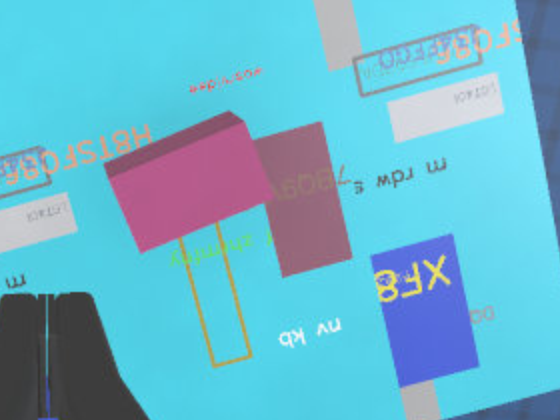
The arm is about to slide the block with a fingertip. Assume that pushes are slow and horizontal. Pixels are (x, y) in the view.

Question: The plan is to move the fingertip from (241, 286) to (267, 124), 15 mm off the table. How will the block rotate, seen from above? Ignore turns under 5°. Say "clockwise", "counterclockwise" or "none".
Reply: counterclockwise
